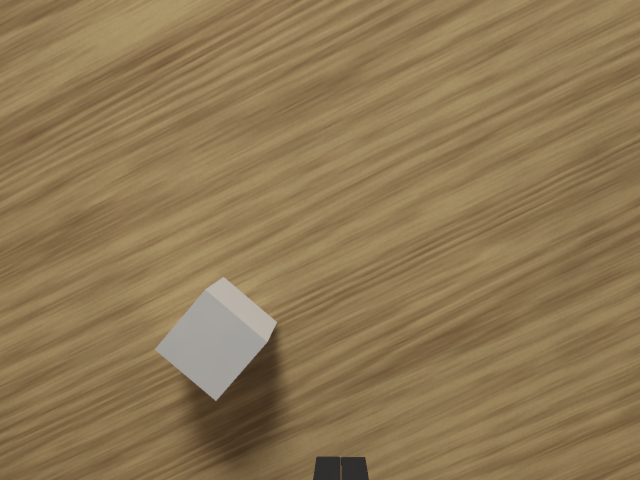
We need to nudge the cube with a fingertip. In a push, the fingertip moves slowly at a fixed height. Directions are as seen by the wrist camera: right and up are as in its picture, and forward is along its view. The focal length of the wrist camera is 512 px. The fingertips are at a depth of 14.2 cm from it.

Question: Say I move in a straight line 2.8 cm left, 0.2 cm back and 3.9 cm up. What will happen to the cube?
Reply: It slides, and turns counterclockwise by about 30° (seen from above).

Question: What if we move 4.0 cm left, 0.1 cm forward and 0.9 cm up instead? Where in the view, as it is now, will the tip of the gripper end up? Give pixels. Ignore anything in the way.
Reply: (198, 441)

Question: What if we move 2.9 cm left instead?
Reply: (236, 478)
